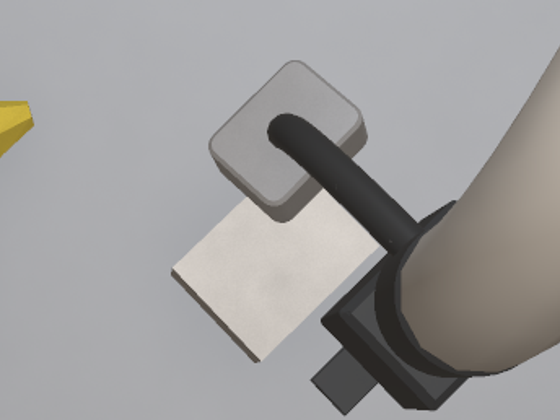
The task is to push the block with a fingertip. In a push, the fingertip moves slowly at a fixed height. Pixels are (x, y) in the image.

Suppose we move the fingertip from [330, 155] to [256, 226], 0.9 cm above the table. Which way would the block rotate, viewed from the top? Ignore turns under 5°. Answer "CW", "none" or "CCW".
CCW
